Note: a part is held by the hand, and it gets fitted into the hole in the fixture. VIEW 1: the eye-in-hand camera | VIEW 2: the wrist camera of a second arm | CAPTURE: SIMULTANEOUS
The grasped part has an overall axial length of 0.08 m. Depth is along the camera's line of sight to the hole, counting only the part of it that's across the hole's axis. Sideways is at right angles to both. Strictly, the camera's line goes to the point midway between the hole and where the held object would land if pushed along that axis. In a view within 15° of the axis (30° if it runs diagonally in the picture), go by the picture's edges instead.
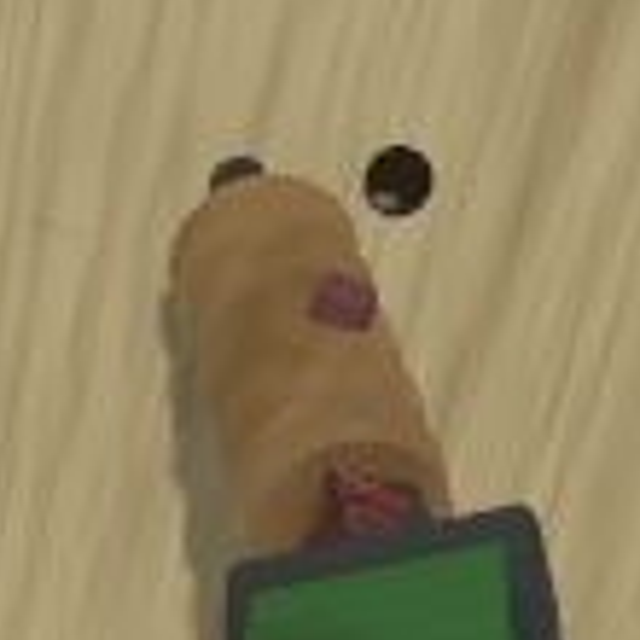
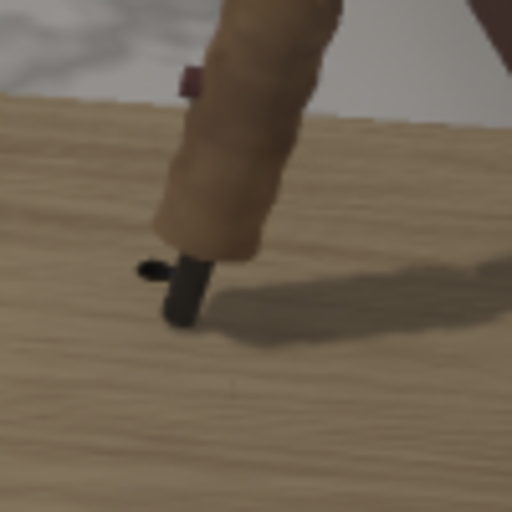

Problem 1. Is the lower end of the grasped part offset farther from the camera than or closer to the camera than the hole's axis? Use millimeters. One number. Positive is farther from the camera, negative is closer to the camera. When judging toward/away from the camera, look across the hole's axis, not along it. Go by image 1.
-5.4

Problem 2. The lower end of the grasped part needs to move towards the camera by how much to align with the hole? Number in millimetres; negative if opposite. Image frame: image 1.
-5.4

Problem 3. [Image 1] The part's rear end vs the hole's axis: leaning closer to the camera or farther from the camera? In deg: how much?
Farther, 9°

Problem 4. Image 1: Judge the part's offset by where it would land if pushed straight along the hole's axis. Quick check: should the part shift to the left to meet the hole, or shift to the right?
It should shift to the right.

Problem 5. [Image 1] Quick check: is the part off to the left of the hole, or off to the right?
It's off to the left.

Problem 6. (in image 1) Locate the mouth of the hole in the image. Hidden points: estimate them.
[398, 181]

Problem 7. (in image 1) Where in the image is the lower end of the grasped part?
[238, 184]

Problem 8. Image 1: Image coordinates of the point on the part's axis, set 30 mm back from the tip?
[321, 434]

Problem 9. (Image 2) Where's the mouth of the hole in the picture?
[156, 271]

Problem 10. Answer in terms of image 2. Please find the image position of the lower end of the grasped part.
[177, 317]

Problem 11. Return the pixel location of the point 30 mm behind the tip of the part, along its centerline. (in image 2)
[261, 65]

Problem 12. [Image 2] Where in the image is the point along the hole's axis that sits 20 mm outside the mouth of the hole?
[178, 113]

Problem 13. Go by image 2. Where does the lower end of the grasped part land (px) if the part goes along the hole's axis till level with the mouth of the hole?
[176, 325]

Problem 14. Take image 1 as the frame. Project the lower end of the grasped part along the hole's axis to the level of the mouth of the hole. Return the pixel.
[236, 179]

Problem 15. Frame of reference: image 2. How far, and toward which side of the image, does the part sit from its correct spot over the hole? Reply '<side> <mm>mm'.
right 3.0mm

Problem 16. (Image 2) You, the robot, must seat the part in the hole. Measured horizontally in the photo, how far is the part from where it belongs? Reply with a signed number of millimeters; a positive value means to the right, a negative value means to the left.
+3.0 mm
